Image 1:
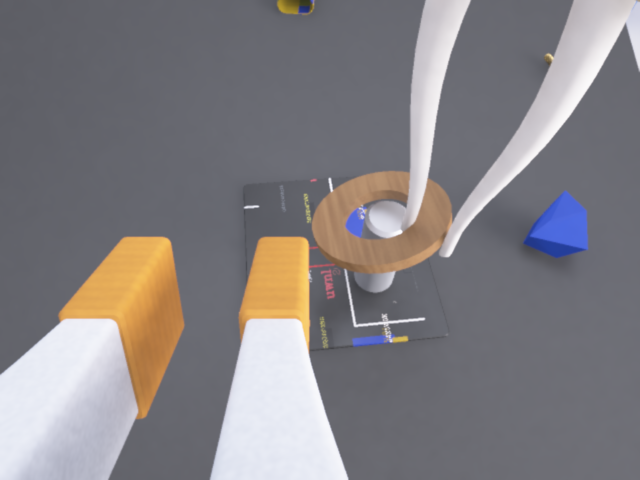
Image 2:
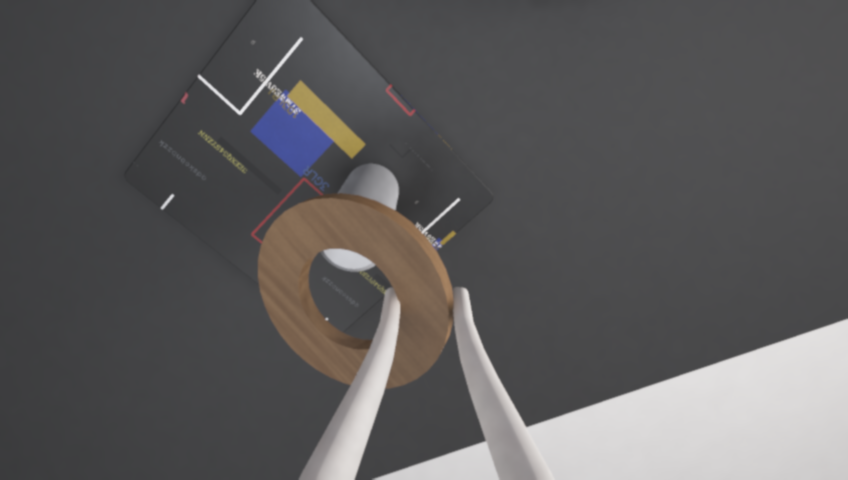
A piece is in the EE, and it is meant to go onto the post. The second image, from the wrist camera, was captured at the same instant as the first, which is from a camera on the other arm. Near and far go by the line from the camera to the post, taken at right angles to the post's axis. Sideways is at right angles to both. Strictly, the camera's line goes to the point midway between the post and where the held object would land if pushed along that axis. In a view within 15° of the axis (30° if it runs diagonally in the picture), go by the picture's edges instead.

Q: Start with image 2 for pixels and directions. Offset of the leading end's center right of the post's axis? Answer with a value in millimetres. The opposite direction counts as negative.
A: +6.6
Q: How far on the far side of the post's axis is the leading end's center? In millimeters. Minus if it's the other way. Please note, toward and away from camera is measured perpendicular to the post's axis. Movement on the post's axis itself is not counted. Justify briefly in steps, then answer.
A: Image 2: leading end at (355, 292), post at (351, 241)
Image 1: leading end at (381, 222), post at (388, 216)
Let g be the gap along the axis, d the offset away from image 2's camera, and s the offset to the right in image 2
s ≈ 6.6 mm
In image 2 it looks 14.3 mm out along the axis: 0.42 g + 0.91 d - 0.05 s = 14.3
In image 1 it looks -3.6 mm out along the axis: 0.62 g - 0.59 d - 0.53 s = -3.6
Solving: g = 10.5 mm, d = 11.2 mm
Answer: +11.2
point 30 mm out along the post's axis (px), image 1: (399, 176)
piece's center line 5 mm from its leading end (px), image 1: (379, 214)
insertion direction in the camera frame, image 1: [-0.03, 0.56, 0.83]
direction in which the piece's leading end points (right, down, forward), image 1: [0.22, 0.71, 0.67]
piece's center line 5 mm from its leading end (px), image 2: (347, 300)
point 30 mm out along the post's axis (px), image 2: (333, 286)
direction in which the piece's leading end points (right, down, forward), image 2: [0.33, -0.37, 0.87]
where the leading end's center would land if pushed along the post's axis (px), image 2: (360, 277)
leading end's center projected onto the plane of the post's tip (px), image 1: (378, 235)
